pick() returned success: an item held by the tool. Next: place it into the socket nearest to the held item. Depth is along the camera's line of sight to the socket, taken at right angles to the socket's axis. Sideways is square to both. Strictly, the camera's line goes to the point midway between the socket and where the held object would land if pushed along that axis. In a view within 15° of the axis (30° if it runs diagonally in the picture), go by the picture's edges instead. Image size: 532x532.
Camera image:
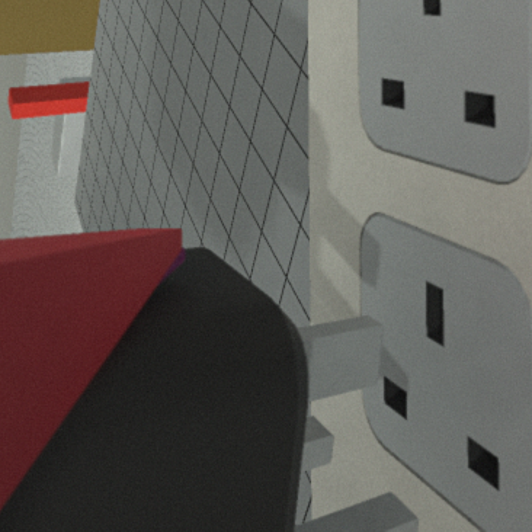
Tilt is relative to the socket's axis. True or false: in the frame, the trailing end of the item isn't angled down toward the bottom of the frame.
True
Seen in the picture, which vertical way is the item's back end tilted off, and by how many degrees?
Up, 6°
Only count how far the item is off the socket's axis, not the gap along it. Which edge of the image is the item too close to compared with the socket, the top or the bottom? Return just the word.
bottom
